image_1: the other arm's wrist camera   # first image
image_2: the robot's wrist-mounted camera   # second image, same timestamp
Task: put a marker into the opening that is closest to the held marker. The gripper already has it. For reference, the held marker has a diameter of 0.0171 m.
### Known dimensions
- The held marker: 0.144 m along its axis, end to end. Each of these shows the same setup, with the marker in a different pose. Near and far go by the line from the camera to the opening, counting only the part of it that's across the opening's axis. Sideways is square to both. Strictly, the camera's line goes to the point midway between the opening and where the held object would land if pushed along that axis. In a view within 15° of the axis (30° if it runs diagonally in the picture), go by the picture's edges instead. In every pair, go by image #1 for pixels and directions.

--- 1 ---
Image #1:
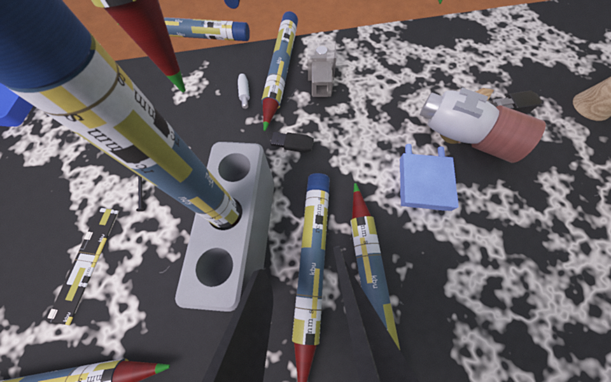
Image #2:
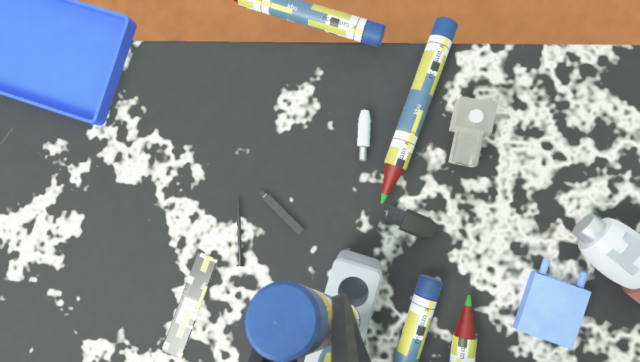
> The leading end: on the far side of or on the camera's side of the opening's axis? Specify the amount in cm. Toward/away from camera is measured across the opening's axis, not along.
Camera's side, 0.17 cm

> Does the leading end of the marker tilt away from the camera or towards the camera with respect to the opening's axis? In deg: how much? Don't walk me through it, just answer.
Towards, 14°

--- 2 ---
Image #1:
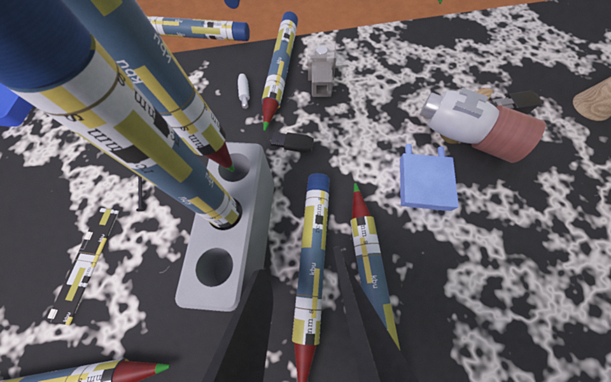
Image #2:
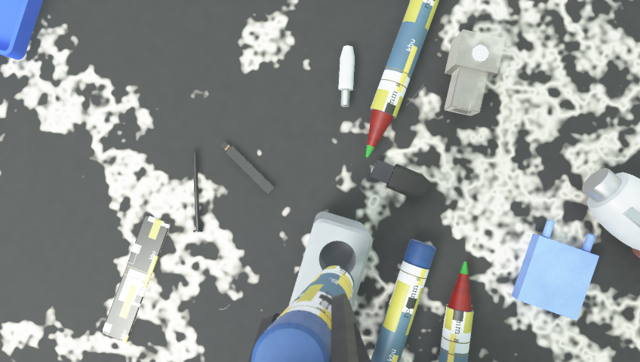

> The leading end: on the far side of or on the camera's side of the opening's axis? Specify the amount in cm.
Camera's side, 0.71 cm

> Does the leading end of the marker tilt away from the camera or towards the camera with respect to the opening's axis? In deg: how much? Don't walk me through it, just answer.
Towards, 6°

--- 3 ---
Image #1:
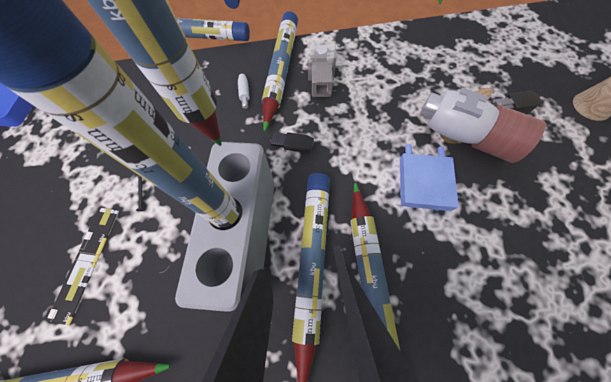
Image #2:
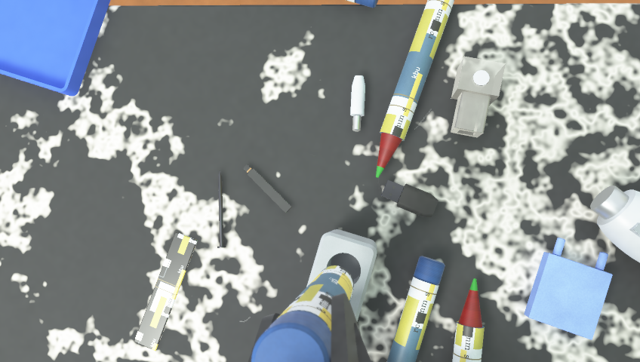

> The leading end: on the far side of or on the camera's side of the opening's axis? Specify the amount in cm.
0.00 cm

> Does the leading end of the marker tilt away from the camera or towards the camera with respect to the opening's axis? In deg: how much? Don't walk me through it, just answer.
0°

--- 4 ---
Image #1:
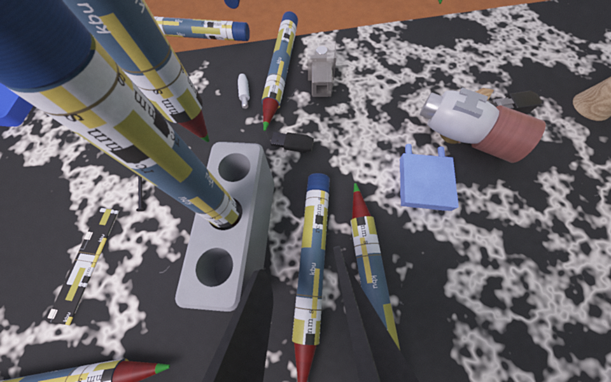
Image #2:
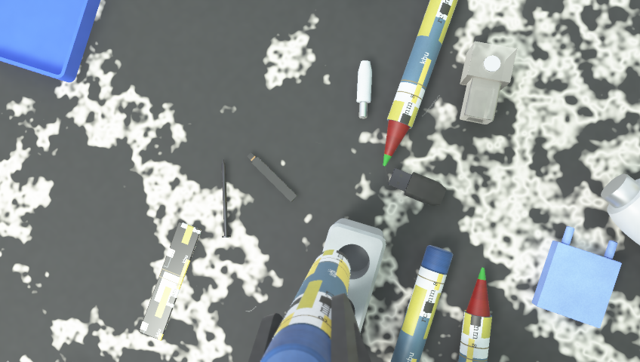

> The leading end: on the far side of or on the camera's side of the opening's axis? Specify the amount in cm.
Far side, 0.84 cm

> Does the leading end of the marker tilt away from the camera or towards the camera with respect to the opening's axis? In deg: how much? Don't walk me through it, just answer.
Away, 3°
